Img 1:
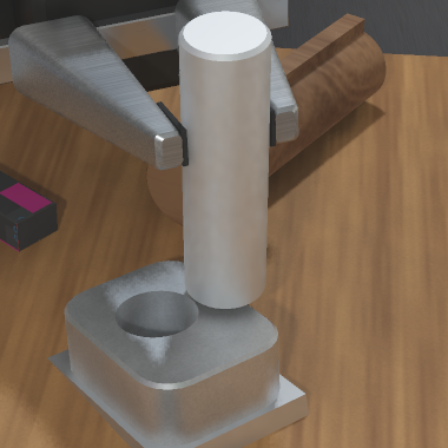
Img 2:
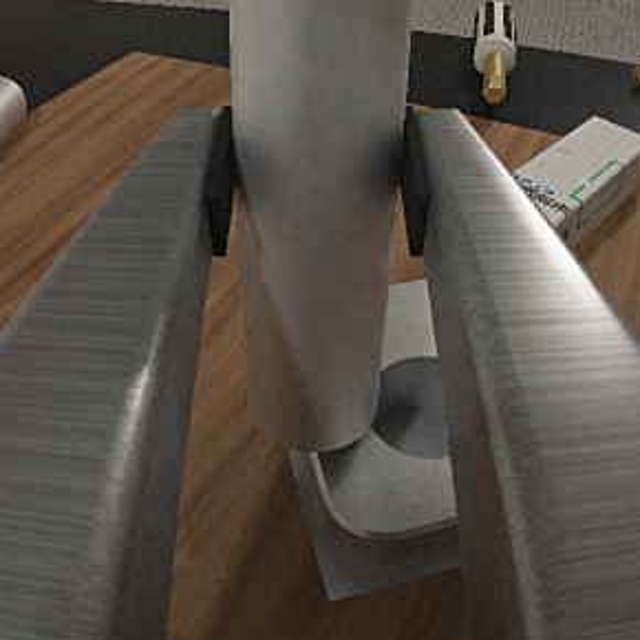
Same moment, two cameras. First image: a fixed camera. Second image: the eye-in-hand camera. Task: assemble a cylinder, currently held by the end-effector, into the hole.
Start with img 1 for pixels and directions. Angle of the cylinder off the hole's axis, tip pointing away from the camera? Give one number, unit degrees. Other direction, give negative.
8
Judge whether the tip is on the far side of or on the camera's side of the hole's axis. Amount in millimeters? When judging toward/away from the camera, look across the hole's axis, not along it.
far side, 8.5 mm
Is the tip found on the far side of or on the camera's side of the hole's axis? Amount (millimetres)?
far side, 8.5 mm
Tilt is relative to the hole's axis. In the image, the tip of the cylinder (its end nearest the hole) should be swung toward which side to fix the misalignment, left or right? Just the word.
right
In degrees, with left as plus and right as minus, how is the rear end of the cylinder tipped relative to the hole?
-2°
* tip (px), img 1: (225, 284)
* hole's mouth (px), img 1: (156, 313)
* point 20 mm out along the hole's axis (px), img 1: (152, 251)
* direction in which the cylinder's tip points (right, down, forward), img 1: [0.03, 0.78, 0.62]
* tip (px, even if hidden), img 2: (312, 406)
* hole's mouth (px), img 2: (428, 405)
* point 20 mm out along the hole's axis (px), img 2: (442, 337)
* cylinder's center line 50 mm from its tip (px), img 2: (317, 156)
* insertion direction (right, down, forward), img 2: [0.00, 0.79, 0.62]
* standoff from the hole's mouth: 2.6 mm
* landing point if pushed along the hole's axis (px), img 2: (312, 414)
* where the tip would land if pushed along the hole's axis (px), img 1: (225, 292)
